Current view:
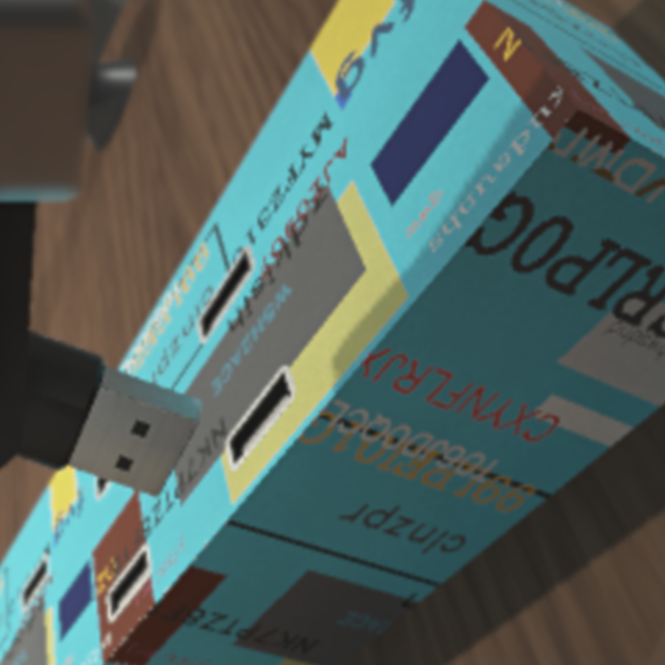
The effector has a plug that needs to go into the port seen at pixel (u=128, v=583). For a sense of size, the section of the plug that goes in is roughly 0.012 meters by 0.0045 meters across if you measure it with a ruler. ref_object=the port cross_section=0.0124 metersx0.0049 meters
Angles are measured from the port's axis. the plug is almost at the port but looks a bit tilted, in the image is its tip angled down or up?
its tip is angled down.
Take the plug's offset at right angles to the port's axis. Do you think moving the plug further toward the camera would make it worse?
Yes
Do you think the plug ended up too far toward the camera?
Yes
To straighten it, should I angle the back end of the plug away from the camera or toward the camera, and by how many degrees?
Toward the camera, 15 degrees
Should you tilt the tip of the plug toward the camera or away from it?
away
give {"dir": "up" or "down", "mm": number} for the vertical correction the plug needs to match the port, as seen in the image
{"dir": "down", "mm": 19.0}
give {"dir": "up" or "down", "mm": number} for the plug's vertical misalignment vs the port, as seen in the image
{"dir": "up", "mm": 19.0}
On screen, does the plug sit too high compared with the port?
Yes
